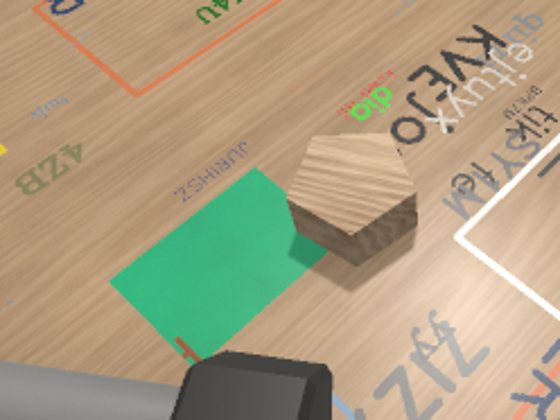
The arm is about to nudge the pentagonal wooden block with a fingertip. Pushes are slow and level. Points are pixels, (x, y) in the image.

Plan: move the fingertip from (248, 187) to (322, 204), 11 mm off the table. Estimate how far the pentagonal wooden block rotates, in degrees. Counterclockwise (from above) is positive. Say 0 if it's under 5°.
18
